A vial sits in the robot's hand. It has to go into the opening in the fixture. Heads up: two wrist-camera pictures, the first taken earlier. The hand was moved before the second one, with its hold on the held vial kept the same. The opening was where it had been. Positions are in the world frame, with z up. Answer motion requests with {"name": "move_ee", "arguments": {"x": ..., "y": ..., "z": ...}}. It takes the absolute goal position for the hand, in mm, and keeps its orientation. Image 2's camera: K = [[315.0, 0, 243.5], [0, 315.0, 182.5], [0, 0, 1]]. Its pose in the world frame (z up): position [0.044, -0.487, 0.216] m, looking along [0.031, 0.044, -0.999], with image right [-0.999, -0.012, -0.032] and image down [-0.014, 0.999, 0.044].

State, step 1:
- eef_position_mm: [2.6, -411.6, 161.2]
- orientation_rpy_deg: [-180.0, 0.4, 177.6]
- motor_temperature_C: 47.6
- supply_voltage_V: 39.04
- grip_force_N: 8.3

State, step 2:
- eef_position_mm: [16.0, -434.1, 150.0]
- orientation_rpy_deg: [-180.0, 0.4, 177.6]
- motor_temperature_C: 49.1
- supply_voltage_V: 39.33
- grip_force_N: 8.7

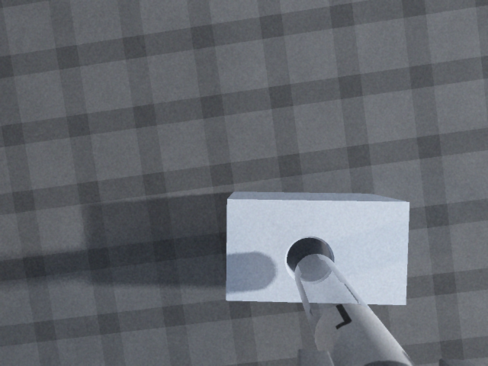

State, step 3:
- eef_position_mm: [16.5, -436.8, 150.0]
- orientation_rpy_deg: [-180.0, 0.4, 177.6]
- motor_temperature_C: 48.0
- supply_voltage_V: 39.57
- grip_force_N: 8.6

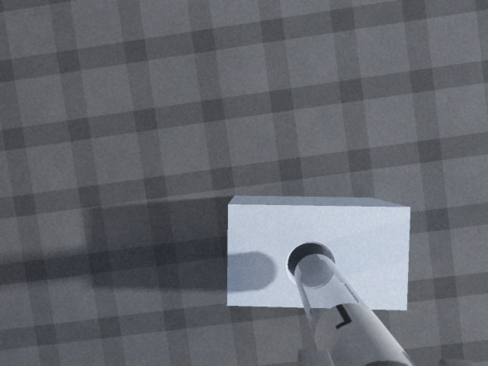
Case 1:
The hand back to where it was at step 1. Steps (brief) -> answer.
Now at [16.5, -436.8, 150.0]
Move by [-13.9, 25.2, 11.2]
x: 16.5 - 13.9 = 2.6
y: -436.8 + 25.2 = -411.6
z: 150.0 + 11.2 = 161.2
Final answer: {"name": "move_ee", "arguments": {"x": 2.6, "y": -411.6, "z": 161.2}}
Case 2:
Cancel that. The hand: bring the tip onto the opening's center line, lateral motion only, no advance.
{"name": "move_ee", "arguments": {"x": 16.5, "y": -436.7, "z": 150.0}}
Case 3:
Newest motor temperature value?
48.0 C
